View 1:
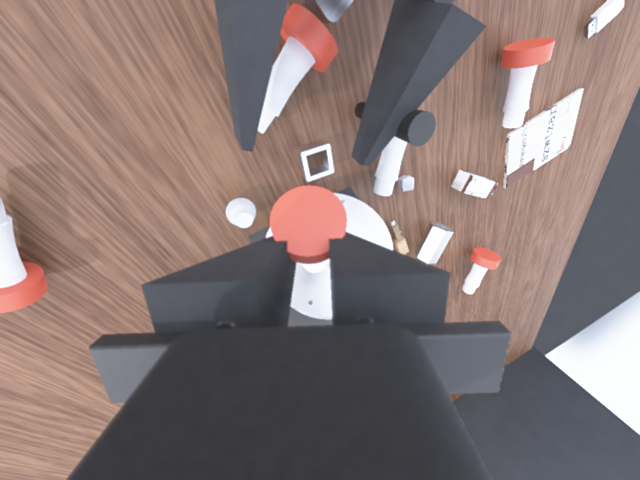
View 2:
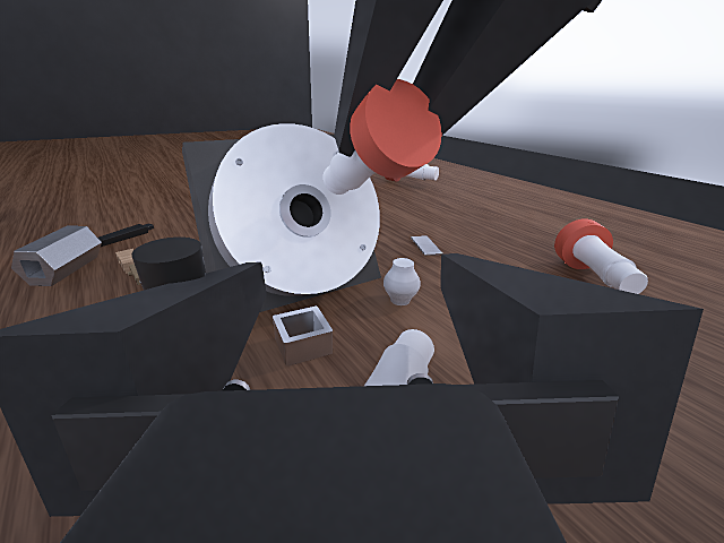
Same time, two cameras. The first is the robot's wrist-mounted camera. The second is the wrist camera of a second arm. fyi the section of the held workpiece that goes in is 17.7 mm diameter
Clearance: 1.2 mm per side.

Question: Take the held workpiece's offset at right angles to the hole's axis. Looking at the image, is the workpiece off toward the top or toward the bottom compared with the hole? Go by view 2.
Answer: It's off toward the top of the image.

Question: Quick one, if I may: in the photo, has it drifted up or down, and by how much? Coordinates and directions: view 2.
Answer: Up, 15.2 mm
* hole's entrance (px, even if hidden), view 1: (327, 245)
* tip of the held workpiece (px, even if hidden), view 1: (314, 260)
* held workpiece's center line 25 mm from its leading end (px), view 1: (313, 249)
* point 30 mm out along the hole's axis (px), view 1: (326, 231)
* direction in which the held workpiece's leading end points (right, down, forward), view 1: [0.03, 0.35, 0.94]
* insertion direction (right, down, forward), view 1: [0.04, 0.35, 0.93]
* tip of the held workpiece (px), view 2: (336, 180)
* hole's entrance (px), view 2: (306, 210)
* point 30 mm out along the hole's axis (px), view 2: (325, 195)
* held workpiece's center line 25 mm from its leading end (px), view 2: (355, 164)
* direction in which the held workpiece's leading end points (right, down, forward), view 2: [-0.46, 0.11, 0.88]
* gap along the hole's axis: 16.8 mm
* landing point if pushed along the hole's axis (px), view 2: (325, 188)
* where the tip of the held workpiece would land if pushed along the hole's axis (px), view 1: (316, 266)

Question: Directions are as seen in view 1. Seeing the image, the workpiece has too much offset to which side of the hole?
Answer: The left

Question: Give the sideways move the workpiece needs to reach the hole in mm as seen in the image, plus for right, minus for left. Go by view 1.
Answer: +10.4 mm
